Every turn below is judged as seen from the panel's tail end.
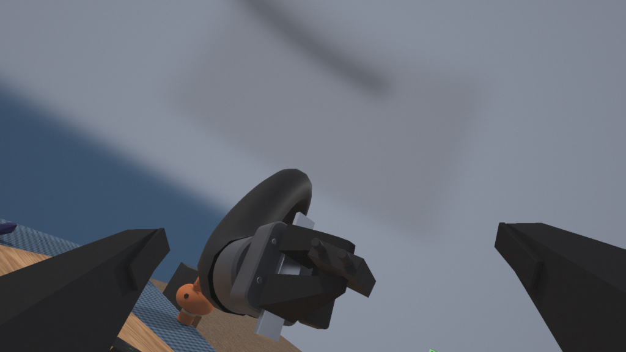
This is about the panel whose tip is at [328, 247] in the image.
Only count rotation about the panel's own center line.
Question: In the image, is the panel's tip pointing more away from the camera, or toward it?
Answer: Toward

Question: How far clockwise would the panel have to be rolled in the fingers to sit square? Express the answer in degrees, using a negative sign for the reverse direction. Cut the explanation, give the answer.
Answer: 16
